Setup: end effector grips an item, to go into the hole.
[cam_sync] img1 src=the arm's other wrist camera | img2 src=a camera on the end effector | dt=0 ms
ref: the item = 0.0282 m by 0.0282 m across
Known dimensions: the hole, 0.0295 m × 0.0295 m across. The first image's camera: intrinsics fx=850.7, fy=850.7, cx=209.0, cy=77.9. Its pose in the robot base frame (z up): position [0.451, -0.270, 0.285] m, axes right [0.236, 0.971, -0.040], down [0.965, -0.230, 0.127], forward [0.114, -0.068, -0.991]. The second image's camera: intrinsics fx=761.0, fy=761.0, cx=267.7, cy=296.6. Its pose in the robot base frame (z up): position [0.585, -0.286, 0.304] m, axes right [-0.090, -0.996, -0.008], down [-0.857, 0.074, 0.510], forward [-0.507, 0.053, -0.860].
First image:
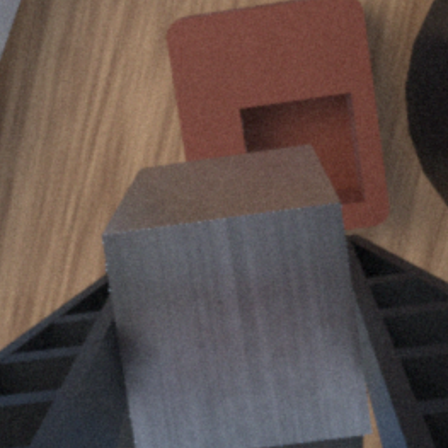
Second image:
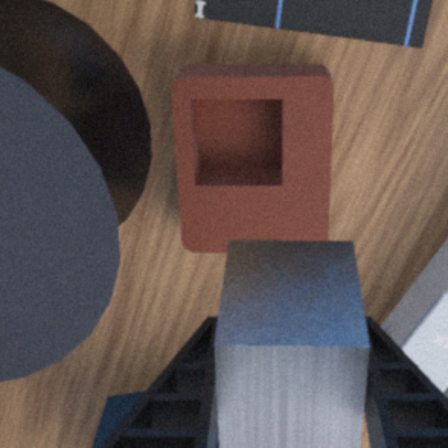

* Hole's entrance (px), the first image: x=302, y=155
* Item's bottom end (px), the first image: x=237, y=239
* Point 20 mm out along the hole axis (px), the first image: x=308, y=173
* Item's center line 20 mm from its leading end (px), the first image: x=237, y=279
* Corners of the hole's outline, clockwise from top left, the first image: x=239, y=108, x=351, y=92, x=366, y=201, x=255, y=216
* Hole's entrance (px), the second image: x=237, y=143
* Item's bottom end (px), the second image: x=289, y=293
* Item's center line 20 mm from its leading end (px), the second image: x=290, y=343
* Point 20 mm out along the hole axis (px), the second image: x=234, y=165
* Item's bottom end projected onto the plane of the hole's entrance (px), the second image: x=285, y=163
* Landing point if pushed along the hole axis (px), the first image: x=239, y=138
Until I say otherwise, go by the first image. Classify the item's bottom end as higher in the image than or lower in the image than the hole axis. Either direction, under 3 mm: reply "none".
Higher
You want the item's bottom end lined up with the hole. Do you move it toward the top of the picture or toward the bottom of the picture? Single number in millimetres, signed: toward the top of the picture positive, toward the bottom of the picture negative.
-4
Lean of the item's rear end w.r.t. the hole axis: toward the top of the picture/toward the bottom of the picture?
Up
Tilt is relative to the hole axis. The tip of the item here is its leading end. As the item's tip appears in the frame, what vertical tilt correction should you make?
Tip tilted up
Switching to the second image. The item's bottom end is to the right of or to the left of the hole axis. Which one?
Right
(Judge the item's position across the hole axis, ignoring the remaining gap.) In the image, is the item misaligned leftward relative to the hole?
No
